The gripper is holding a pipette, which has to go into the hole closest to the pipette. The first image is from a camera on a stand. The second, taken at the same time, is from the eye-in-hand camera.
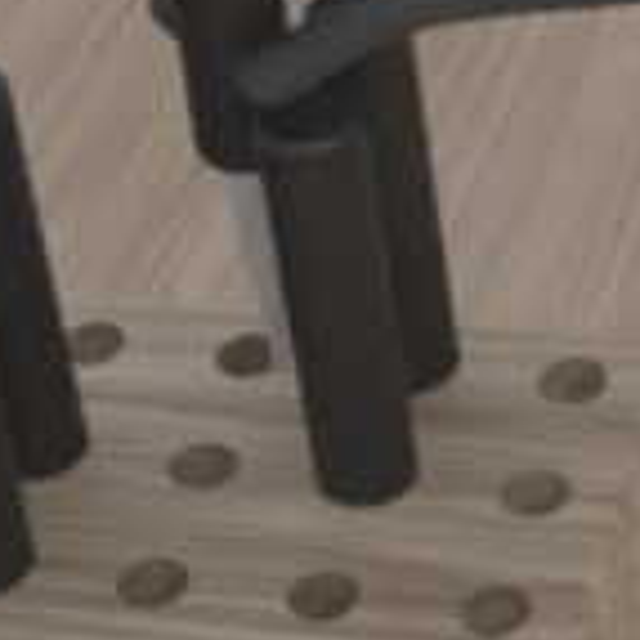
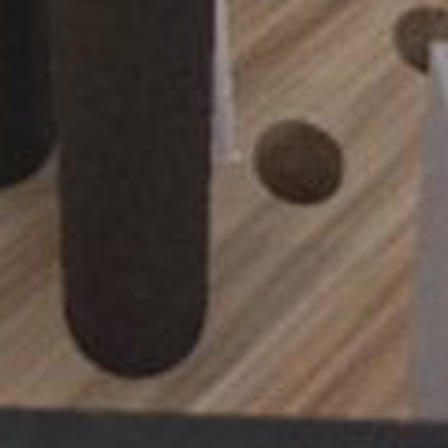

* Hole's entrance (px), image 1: (250, 355)
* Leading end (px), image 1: (283, 372)
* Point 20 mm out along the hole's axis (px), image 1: (229, 243)
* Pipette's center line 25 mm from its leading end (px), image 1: (265, 251)
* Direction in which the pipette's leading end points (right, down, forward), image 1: [-0.05, 0.64, 0.76]
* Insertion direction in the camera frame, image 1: [0.01, 0.75, 0.66]
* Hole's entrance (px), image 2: (298, 161)
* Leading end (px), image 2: (227, 156)
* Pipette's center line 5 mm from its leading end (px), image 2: (221, 120)
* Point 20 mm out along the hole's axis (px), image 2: (307, 19)
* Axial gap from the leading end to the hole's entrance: 1.3 mm
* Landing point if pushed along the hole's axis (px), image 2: (227, 166)
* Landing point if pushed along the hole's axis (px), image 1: (284, 379)

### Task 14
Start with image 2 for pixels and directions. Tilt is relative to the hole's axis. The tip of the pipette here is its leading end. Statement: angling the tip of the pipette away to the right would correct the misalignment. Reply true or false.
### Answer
false

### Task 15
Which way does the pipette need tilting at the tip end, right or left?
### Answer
Left

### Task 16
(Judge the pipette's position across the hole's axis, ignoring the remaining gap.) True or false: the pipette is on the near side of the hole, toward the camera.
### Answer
True

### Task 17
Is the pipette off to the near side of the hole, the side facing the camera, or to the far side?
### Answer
near

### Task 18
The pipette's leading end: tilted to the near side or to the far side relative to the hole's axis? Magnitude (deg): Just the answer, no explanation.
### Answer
2 degrees to the near side

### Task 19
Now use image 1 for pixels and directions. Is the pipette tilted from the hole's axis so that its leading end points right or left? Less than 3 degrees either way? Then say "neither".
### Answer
neither
